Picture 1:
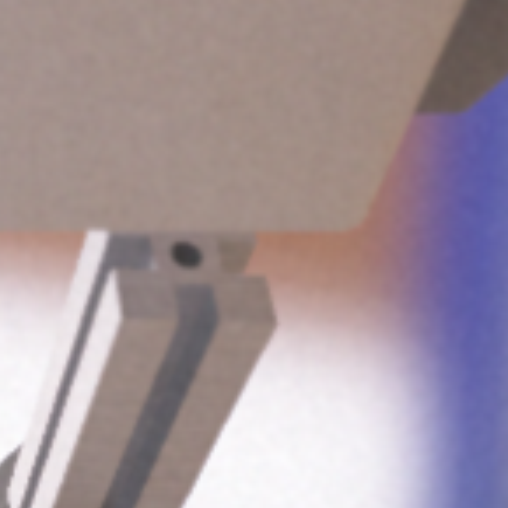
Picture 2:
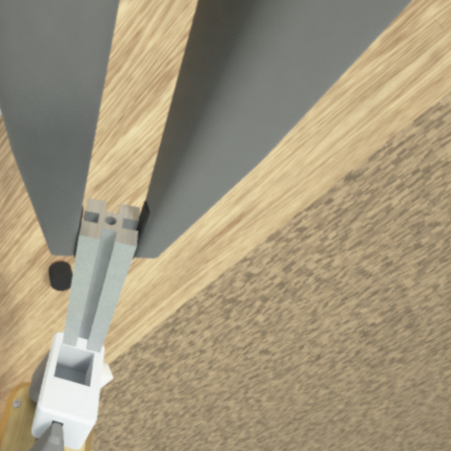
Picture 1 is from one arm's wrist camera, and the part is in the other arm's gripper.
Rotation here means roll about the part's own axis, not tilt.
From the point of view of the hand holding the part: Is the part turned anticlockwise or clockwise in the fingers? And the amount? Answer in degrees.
13 degrees clockwise

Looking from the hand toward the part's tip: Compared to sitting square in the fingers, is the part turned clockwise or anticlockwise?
clockwise

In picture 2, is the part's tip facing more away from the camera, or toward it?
away

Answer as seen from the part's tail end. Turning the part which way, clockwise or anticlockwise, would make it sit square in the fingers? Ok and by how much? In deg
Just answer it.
13 degrees anticlockwise

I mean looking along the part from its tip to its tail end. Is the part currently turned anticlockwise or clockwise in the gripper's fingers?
anticlockwise
